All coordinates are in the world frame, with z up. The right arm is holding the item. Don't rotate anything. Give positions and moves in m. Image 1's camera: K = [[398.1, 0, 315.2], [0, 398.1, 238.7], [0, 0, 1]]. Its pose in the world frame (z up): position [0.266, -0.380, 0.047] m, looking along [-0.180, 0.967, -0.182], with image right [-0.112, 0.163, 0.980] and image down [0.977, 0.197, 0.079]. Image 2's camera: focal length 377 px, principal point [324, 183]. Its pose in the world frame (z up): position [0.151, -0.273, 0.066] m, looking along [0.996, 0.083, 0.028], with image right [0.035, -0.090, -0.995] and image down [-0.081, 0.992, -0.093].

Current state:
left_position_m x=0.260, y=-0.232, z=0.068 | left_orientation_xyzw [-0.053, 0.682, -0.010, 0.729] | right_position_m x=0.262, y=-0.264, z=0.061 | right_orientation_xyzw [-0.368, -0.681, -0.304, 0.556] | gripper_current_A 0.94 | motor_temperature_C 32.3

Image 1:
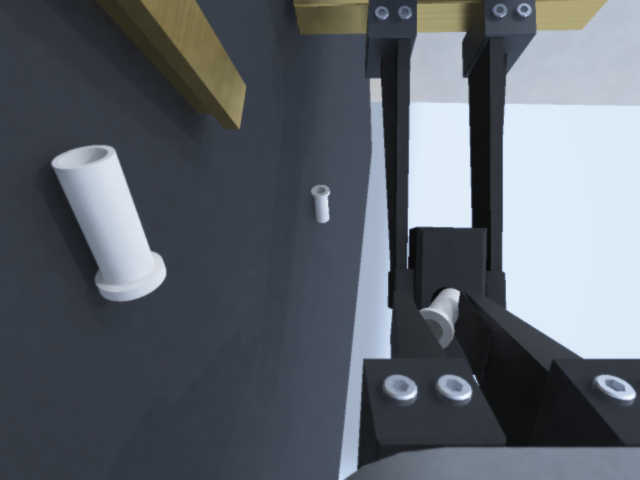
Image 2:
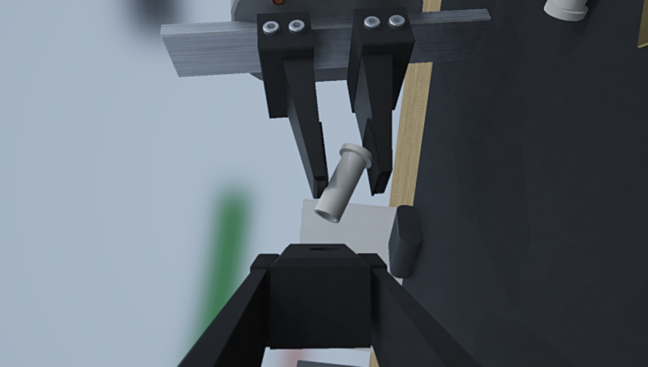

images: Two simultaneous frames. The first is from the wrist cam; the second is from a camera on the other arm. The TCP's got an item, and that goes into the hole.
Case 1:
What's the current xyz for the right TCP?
x=0.262, y=-0.264, z=0.061
